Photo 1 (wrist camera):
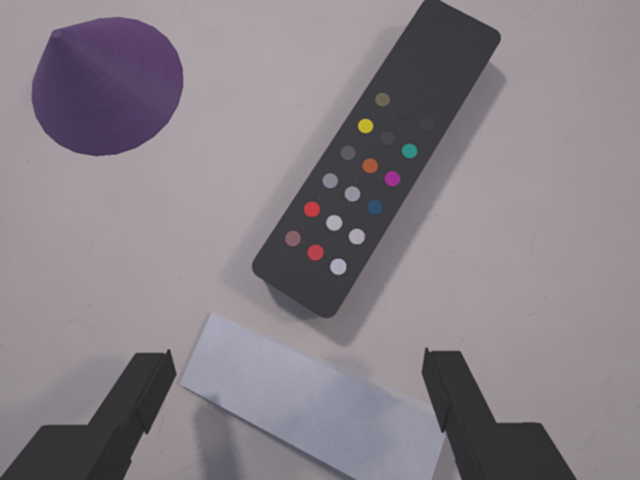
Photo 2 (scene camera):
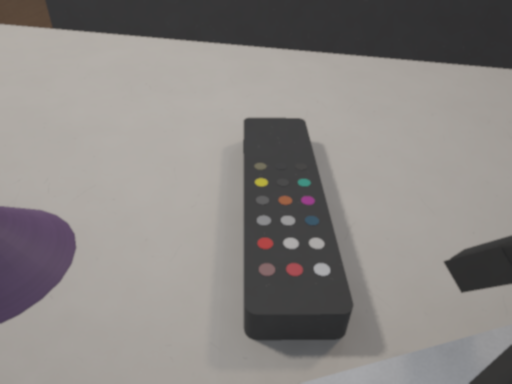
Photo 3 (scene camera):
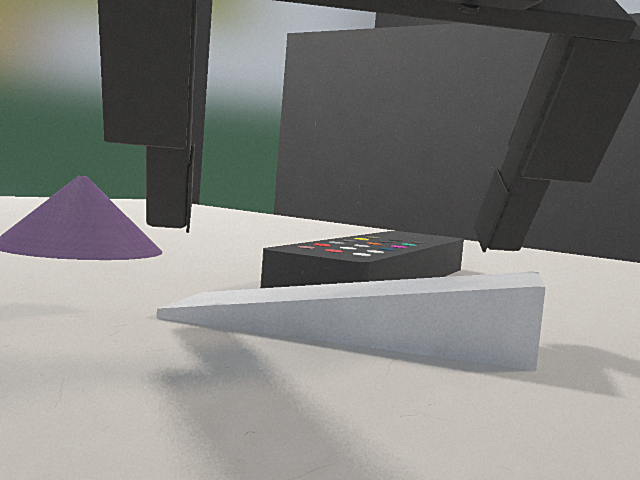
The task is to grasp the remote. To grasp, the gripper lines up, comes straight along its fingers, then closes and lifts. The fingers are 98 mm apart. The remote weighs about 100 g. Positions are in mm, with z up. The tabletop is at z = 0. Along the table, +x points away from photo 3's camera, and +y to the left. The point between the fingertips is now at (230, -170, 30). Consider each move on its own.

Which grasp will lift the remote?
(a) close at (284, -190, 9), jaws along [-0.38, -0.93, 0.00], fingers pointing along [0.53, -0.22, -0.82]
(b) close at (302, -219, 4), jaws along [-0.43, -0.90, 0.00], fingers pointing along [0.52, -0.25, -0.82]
(a)

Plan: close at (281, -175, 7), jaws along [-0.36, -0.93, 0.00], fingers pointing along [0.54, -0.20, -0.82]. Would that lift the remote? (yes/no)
yes

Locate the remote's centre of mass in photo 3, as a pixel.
(380, 261)

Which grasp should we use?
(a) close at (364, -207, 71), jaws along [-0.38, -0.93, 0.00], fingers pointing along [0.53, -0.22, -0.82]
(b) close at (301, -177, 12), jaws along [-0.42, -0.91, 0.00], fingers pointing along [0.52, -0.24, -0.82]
(b)

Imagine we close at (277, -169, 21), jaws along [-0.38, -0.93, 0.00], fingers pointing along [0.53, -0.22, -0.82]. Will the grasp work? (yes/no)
no

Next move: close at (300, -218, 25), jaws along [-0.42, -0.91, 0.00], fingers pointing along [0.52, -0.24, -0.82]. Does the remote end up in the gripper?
No.

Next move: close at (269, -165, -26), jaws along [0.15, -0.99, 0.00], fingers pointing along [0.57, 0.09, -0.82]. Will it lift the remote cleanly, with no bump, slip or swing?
No.

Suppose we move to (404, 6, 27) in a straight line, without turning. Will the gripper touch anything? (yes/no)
no

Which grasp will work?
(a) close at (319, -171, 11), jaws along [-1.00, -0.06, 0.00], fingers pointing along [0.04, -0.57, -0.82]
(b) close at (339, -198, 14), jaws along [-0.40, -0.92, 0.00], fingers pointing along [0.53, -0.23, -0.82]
(b)

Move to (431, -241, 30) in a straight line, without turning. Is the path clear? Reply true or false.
true
